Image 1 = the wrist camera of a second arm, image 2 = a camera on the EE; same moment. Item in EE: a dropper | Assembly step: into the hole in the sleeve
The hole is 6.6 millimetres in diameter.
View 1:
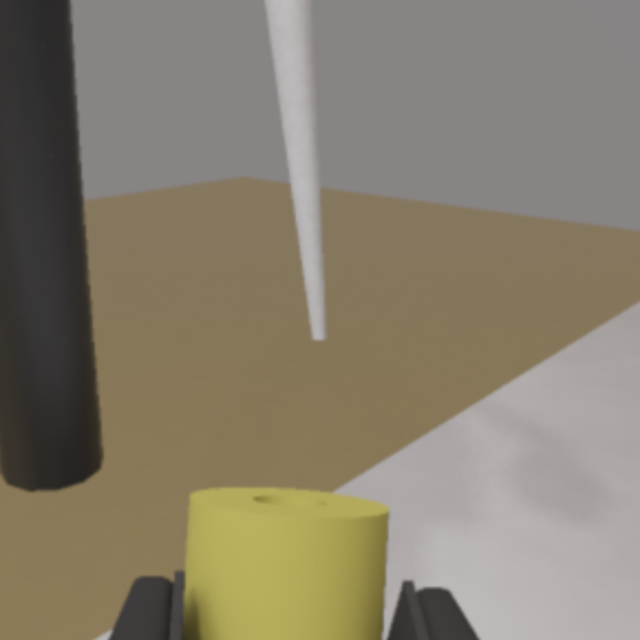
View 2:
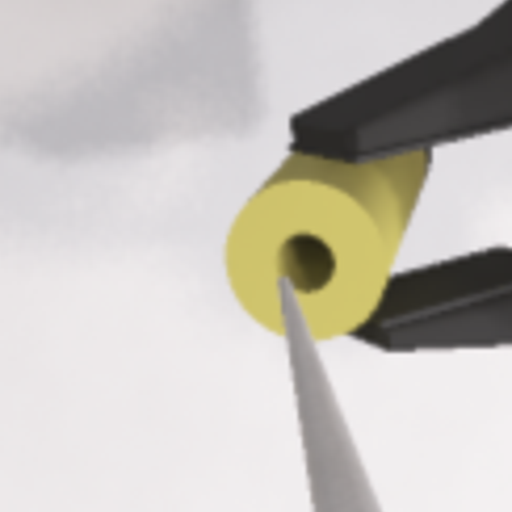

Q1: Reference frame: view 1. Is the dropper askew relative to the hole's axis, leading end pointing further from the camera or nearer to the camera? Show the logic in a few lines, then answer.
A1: If it were straight, the dropper would be seen about 95° from end-on
It's seen about 79° from end-on
Its back end leans 95 - 79 = 16° nearer to the camera, so its leading end points further from the camera
Answer: further
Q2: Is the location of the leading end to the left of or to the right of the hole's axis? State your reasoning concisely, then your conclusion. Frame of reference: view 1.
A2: Leading end at [319, 338], hole at [289, 500]
Gap along the axis ≈ 14.6 mm
Pushed straight in, it lands at [310, 502]
Its miss has a component of 21.6 px to the right
Scale that way ≈ 11.31 px/mm
Offset = 21.6 / 11.31 = 1.9 mm
Answer: right
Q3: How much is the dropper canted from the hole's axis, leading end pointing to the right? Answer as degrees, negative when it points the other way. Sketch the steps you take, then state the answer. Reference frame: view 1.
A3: Leading end at [319, 338]
20 mm back along its center line: [298, 105]
If it were straight, that would be at [331, 119]
The difference has a component of 33.8 px to the left
At about 11.46 px/mm, that's 33.8 / 11.46 = 2.9 mm
Its back end leans asin(2.9 / 20) = 8° that way, so its leading end points to the right
Answer: 8
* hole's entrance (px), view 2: [305, 263]
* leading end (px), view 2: [283, 281]
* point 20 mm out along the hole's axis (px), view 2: [272, 316]
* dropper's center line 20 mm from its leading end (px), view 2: [309, 375]
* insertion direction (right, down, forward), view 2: [0.06, -0.44, 0.90]
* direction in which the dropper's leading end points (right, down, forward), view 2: [-0.21, -0.56, 0.80]
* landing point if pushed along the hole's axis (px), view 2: [306, 245]
